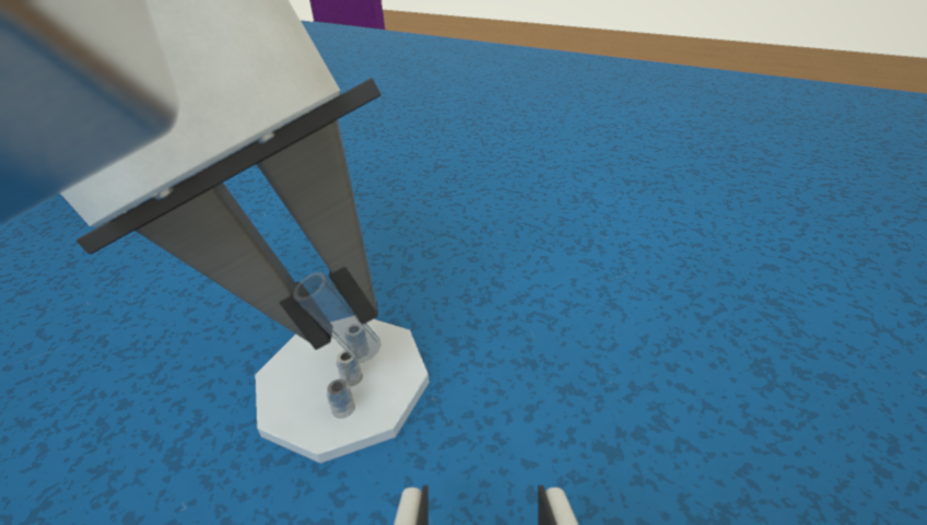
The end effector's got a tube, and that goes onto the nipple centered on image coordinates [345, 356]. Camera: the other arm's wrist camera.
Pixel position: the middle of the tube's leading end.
[367, 349]
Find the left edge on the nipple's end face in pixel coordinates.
[336, 358]
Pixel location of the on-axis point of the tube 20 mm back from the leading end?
[340, 319]
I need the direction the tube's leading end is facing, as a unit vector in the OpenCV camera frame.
[0.36, 0.66, 0.65]
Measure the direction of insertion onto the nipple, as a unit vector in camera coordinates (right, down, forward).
[0.03, 0.80, 0.60]
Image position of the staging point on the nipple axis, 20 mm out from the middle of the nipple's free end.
[336, 319]
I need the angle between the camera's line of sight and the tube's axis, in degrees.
47.5
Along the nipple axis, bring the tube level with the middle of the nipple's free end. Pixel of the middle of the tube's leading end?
[368, 356]
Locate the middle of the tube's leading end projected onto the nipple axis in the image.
[344, 349]
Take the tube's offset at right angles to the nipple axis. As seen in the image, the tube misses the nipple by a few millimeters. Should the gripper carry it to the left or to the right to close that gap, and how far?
To the left, 8.5 mm
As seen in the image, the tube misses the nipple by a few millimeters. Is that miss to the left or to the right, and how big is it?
To the right, 8.5 mm
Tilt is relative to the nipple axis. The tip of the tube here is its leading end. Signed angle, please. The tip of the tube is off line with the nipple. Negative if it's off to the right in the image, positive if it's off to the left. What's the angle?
-20.9°
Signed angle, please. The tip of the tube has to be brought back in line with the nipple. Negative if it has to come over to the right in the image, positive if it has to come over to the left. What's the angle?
20.9°
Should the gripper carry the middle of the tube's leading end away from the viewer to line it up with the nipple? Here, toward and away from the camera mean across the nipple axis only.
yes
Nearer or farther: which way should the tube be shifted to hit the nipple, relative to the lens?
Farther
